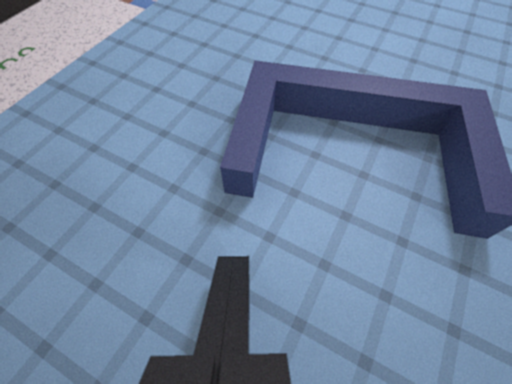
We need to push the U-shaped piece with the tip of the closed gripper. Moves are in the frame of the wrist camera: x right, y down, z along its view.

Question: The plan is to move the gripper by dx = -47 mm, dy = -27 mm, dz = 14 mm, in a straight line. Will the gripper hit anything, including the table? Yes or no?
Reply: No
